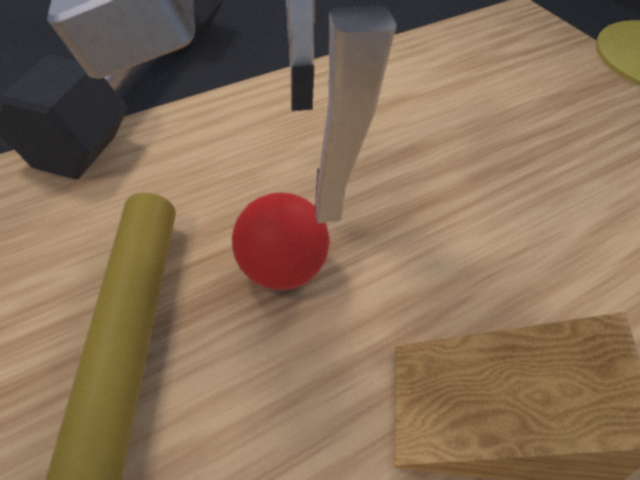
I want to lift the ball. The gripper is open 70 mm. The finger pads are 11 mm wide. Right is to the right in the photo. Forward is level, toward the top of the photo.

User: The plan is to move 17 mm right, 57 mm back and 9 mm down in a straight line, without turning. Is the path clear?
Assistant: Yes
